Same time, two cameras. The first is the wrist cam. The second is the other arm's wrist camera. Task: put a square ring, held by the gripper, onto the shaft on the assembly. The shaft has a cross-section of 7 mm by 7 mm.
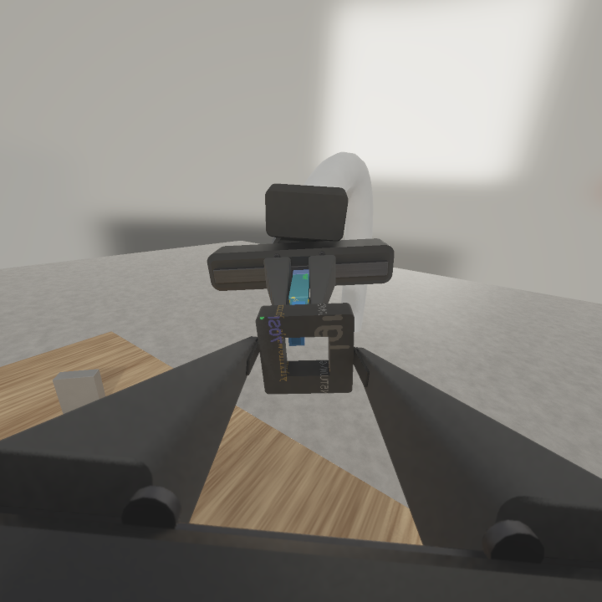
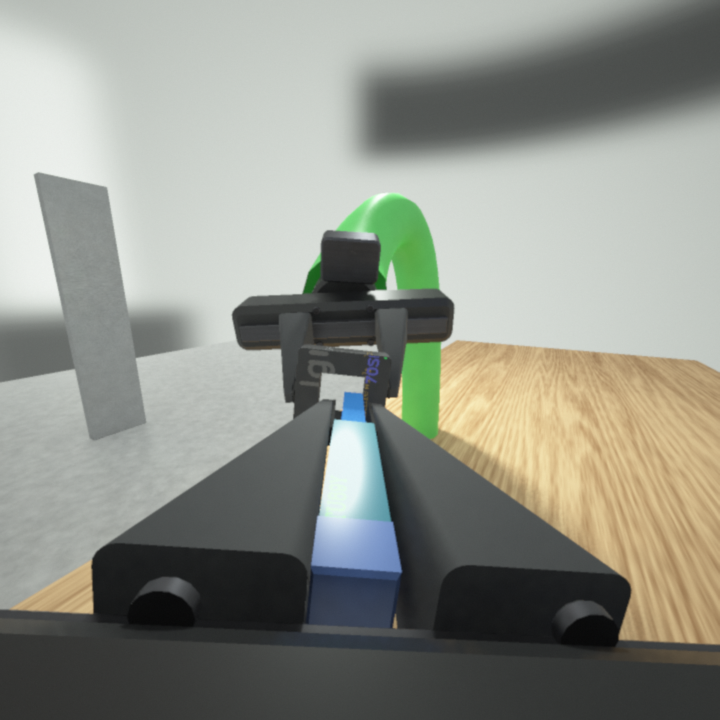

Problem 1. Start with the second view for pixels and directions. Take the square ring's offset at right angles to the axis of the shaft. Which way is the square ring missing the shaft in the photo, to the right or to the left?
It's missing it to the left.
